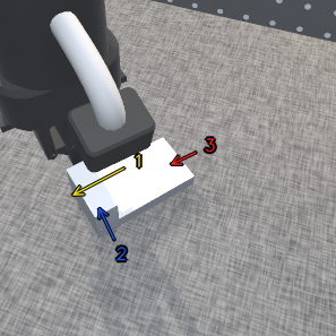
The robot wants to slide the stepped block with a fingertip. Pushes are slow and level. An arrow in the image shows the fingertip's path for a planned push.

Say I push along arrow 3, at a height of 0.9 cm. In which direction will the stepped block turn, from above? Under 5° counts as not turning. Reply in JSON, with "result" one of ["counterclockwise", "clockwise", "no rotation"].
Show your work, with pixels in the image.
The push goes from (195, 152) to (171, 164).
In the image, it goes mostly left.
The center of mass is at (122, 186).
The push's line passes through the center of mass.
Pushing left, through the center of mass, slides it with almost no turn.
Answer: {"result": "no rotation"}
